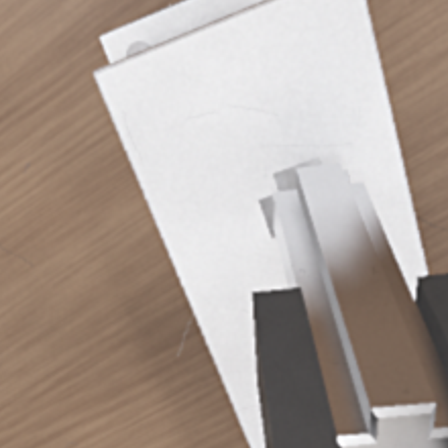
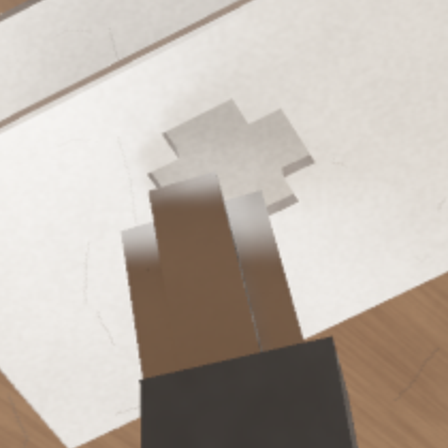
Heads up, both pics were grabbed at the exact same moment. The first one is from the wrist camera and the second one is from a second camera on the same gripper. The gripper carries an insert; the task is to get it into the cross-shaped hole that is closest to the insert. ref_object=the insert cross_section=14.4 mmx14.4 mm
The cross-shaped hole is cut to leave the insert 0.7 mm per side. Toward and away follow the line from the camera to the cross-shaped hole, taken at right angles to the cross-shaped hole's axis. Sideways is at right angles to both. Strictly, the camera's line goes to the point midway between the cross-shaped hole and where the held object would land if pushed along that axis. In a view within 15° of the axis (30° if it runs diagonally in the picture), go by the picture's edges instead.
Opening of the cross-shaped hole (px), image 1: (307, 204)
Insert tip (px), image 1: (317, 204)
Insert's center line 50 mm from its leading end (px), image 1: (382, 402)
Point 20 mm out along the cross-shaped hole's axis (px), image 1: (324, 260)
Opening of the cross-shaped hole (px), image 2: (231, 168)
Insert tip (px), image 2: (198, 232)
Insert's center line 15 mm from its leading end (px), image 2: (220, 334)
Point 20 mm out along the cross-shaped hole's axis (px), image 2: (255, 298)
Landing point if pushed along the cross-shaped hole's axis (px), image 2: (190, 176)
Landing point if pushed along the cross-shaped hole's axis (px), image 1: (309, 181)
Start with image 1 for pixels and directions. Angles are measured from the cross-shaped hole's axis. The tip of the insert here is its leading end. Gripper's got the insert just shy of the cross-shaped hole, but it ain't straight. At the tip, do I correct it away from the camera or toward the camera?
Away
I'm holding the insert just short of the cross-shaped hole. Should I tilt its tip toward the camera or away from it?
Away from the camera.
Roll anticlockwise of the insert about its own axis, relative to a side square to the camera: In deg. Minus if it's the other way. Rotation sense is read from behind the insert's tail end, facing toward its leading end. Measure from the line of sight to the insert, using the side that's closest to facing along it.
-16
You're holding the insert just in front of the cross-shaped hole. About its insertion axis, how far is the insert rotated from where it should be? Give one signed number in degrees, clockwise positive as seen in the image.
+14°
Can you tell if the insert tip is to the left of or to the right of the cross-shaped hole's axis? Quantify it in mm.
Right, 1.5 mm
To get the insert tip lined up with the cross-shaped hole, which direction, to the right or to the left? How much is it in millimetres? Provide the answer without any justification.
Left, 1.5 mm
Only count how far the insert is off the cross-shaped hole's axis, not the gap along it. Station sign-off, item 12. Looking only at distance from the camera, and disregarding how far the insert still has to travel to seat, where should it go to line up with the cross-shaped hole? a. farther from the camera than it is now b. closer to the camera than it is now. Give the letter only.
a
